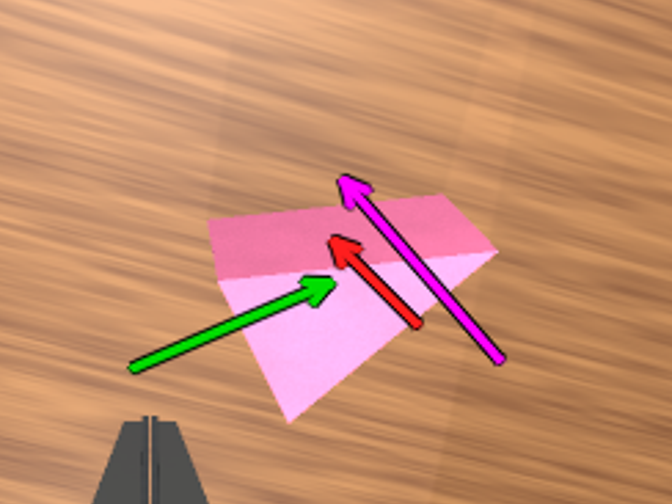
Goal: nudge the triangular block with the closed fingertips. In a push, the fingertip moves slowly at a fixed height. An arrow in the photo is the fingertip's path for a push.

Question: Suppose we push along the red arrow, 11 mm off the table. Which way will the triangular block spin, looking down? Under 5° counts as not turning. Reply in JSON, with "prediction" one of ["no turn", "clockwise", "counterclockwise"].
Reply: {"prediction": "counterclockwise"}
